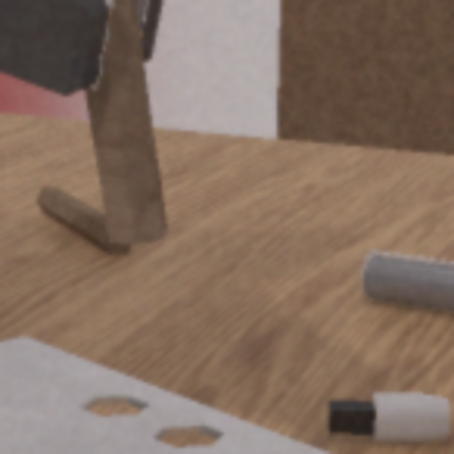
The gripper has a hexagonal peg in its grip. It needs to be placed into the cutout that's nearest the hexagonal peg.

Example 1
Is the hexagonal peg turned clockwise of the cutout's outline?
No.
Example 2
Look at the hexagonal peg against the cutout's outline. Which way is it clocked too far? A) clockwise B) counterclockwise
B
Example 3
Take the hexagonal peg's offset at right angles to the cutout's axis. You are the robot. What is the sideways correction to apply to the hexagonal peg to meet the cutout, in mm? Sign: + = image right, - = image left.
-5 mm
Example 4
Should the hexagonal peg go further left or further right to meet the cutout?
left
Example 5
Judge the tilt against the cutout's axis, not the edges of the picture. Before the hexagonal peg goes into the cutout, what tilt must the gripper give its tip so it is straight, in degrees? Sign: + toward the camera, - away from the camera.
+7°
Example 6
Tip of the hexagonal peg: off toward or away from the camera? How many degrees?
Away, 7°
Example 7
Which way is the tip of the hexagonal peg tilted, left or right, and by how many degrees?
Right, 8 degrees
